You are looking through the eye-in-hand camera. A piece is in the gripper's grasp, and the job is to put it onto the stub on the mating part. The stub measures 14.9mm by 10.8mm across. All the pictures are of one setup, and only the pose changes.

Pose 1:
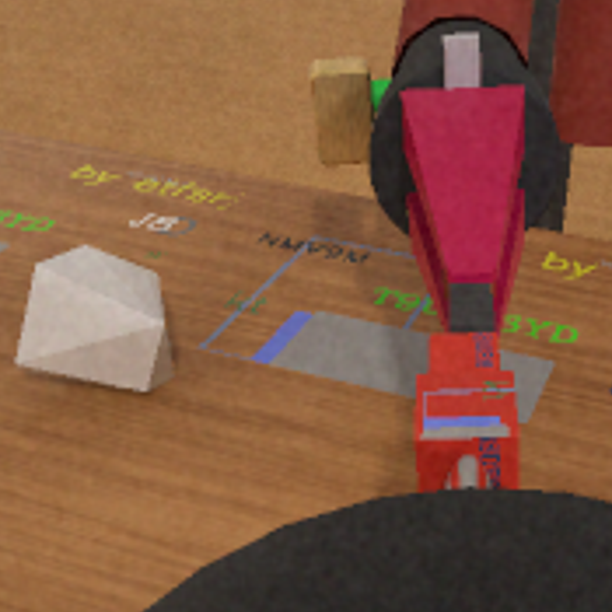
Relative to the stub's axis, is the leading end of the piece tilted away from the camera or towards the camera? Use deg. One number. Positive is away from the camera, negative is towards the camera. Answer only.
-7

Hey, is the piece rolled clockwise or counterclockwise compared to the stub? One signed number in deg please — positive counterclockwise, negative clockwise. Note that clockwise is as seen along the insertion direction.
0

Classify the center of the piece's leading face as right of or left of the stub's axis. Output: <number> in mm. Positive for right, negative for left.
-2

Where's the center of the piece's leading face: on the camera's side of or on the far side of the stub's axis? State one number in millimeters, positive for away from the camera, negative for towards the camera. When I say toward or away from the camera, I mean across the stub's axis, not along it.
-1

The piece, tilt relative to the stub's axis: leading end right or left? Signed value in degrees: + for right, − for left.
0

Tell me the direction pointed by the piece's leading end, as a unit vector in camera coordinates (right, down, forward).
[-0.02, -0.64, 0.77]

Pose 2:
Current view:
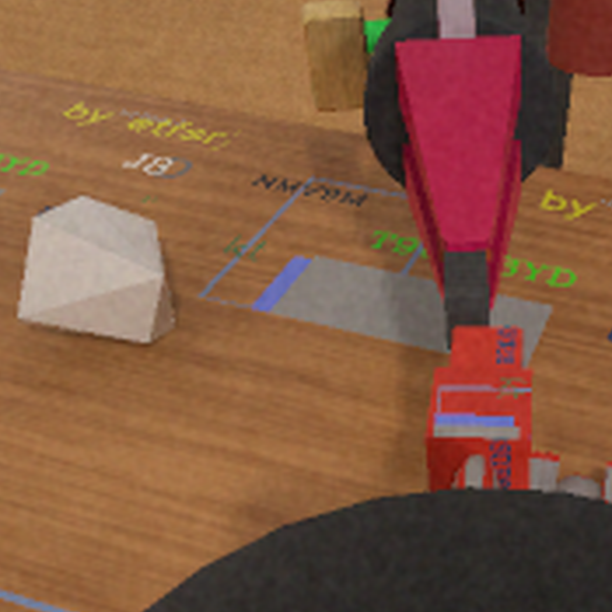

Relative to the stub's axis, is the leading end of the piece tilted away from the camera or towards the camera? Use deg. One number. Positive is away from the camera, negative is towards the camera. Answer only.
-4

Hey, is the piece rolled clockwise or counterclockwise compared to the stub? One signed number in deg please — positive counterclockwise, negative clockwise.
-1

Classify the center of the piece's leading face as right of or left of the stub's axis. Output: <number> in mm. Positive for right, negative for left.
+4

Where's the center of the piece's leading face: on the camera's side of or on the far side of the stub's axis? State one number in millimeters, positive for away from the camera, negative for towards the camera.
0

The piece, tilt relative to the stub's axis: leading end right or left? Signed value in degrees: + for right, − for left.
+5

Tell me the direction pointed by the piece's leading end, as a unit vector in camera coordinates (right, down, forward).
[0.08, -0.67, 0.74]
